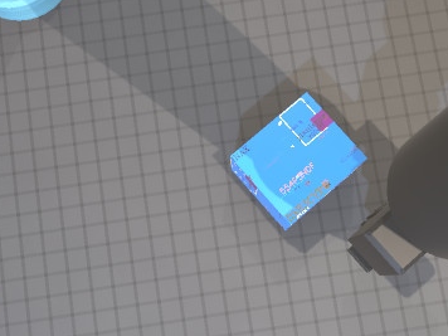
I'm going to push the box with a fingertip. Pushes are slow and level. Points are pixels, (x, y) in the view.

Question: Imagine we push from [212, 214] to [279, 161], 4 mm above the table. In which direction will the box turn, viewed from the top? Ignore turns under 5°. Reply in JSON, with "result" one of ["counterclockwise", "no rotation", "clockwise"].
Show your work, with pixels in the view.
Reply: In the view, it goes mostly right.
The center of mass is at [295, 164]. Projected to the push's height, it's at [293, 169].
The push's line passes above the center of mass.
Pushing right, above the center of mass, turns it clockwise.
Answer: {"result": "clockwise"}
